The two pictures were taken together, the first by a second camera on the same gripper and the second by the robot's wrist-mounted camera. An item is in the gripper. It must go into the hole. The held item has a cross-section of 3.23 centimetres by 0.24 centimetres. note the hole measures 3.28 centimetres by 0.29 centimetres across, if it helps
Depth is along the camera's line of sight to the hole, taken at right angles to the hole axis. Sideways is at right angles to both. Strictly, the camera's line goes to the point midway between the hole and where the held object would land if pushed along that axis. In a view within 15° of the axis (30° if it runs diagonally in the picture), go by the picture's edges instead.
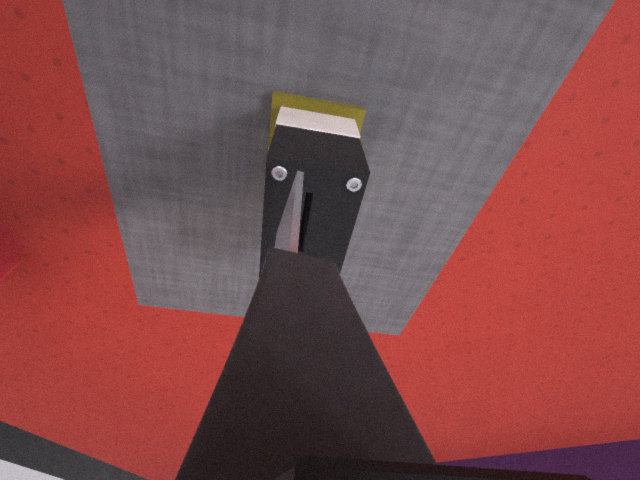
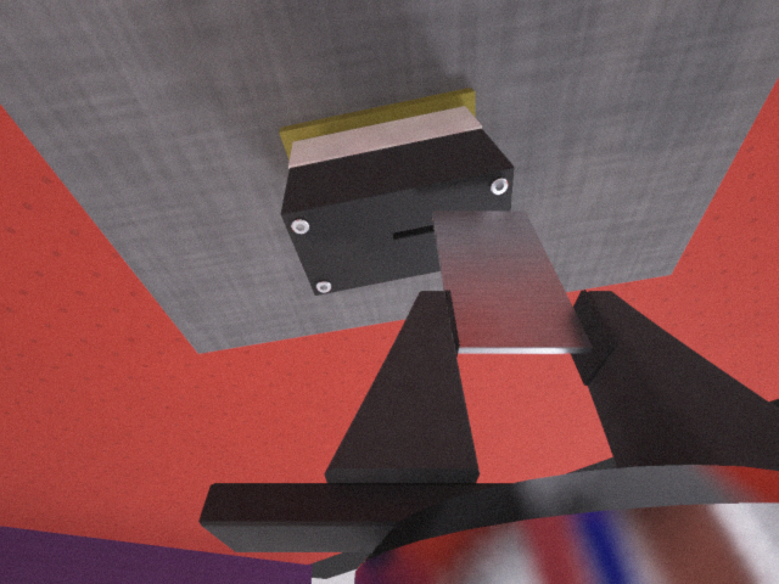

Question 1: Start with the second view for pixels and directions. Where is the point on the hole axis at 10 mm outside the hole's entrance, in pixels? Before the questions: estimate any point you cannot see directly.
(440, 243)

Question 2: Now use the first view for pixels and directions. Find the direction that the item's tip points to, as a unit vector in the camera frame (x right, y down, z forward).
[0.00, -0.71, 0.70]

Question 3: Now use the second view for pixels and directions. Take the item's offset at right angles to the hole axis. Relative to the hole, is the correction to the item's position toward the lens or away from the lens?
Away from the lens

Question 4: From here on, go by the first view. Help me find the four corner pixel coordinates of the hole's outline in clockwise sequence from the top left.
(306, 192), (313, 193), (302, 252), (296, 251)

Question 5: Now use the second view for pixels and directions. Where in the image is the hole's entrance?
(435, 228)

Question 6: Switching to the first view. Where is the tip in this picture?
(289, 204)

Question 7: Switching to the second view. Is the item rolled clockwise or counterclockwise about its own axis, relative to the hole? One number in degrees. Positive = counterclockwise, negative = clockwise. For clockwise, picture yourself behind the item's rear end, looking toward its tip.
-9

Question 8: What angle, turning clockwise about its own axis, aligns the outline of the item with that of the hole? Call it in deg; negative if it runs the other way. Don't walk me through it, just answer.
-9

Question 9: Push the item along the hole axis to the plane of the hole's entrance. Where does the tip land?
(472, 202)

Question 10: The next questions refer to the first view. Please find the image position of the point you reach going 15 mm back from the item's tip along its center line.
(285, 230)

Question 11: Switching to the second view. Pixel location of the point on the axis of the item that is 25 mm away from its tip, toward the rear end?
(492, 259)

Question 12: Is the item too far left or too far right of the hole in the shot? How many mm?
Right, 16.1 mm

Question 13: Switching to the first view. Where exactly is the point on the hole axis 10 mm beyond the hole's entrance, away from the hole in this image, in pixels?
(303, 238)

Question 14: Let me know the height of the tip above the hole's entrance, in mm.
7.9

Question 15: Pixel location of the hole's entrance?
(304, 224)

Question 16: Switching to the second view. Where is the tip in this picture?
(478, 214)

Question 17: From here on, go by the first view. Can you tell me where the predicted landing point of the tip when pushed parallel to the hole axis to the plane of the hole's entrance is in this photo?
(290, 194)

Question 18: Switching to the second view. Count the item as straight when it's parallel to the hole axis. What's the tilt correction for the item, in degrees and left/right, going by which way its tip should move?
6° left

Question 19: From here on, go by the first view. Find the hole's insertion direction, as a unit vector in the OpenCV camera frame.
[-0.01, -0.63, 0.78]

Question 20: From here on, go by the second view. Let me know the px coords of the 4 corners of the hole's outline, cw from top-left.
(392, 233), (477, 216), (477, 222), (393, 239)

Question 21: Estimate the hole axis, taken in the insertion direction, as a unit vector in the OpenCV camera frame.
[-0.11, -0.68, 0.73]

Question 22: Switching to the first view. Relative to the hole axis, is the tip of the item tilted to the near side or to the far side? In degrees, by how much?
7 degrees to the near side

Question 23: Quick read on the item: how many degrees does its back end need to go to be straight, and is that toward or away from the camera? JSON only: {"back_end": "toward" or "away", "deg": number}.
{"back_end": "toward", "deg": 7}

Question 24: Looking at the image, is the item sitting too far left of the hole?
Yes

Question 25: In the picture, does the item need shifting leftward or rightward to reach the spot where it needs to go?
It needs shifting rightward.
